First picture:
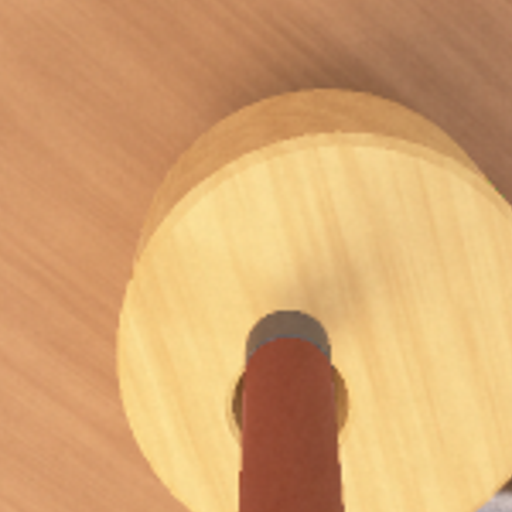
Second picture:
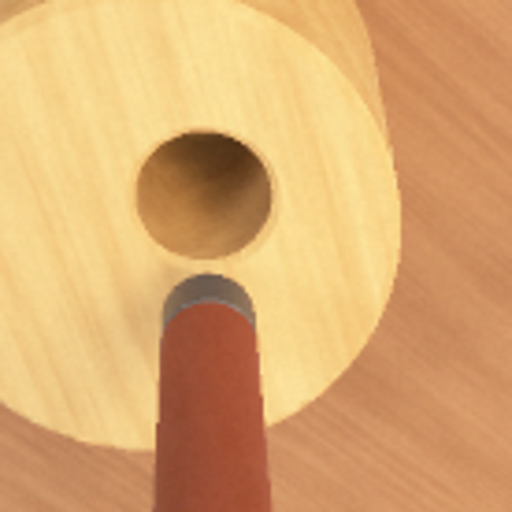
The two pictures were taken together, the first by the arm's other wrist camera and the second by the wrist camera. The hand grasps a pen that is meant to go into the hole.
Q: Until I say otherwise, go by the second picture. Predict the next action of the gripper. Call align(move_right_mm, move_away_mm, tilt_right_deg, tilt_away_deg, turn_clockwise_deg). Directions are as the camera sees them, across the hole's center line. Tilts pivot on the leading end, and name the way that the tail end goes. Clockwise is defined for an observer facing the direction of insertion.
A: align(-1.0, -9.9, -1, 6, 0)
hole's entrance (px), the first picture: [291, 407]
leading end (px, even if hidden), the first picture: [287, 346]
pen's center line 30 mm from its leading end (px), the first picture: [290, 466]
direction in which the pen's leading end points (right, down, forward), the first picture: [0.00, -0.54, 0.84]
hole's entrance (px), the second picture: [203, 201]
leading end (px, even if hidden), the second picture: [208, 314]
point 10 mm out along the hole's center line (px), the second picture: [201, 243]
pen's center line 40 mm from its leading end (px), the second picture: [212, 495]
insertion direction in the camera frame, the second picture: [0.03, -0.63, 0.78]
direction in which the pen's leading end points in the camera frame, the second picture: [0.00, -0.54, 0.84]
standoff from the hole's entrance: 6.7 mm
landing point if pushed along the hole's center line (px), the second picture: [209, 284]
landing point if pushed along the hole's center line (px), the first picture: [285, 330]
